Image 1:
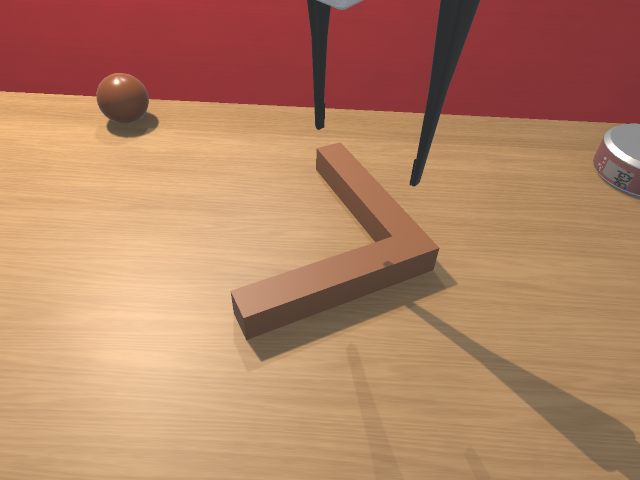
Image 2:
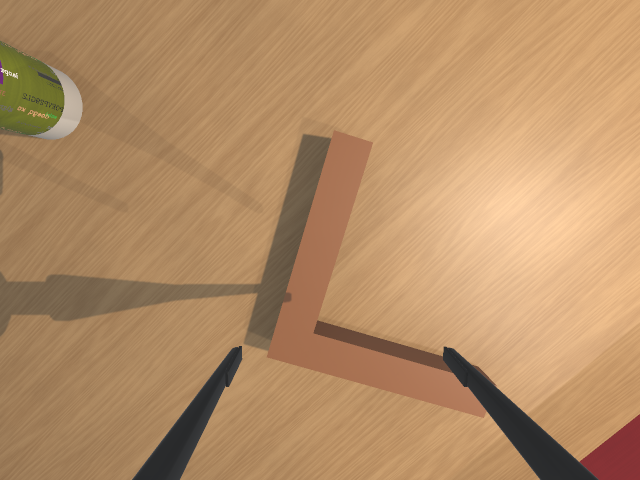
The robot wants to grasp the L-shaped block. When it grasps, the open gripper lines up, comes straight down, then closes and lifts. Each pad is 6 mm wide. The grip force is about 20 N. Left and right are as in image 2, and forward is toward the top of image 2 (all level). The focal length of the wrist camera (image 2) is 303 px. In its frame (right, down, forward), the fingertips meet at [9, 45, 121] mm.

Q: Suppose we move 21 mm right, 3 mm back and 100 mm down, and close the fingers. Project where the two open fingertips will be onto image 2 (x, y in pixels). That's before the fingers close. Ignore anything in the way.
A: [306, 288] and [416, 288]

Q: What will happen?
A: A finger hits the L-shaped block on the way in.

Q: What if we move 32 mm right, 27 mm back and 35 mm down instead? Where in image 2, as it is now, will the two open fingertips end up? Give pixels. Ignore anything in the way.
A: [322, 366] and [474, 367]

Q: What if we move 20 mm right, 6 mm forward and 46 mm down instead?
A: [299, 299] and [445, 300]

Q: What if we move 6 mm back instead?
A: [242, 366] and [442, 366]

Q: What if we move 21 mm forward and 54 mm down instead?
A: [264, 269] and [405, 269]

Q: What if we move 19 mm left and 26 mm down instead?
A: [216, 326] and [382, 326]

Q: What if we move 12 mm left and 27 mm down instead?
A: [231, 324] and [395, 325]
